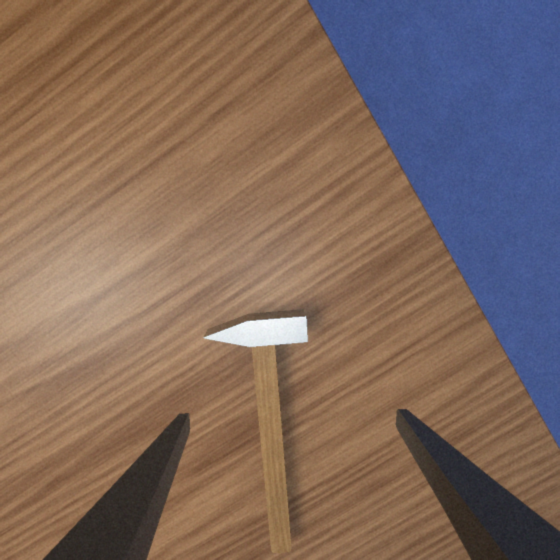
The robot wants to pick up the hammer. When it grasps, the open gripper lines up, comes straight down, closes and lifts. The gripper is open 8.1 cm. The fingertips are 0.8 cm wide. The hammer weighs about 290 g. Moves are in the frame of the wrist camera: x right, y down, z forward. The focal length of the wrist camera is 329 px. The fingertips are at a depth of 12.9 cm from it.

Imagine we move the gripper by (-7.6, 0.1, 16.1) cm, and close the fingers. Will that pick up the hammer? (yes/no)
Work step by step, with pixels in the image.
Open fingertips: (153, 343) and (245, 342)
Their height above the table: 0.3 cm
Way in: a finger hits the hammer at (248, 346).
Answer: no

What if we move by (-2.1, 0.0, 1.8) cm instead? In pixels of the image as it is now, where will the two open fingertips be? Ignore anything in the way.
(153, 403) and (334, 400)

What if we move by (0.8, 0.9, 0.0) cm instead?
(209, 443) and (415, 438)

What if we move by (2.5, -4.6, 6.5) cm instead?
(262, 294) and (399, 294)

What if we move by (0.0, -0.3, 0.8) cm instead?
(195, 406) and (389, 402)

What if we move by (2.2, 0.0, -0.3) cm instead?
(246, 424) and (457, 420)

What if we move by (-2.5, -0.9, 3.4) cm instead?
(157, 372) and (321, 370)

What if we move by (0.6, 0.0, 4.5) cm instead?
(224, 384) and (377, 382)

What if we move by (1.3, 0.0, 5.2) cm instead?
(240, 380) and (387, 378)
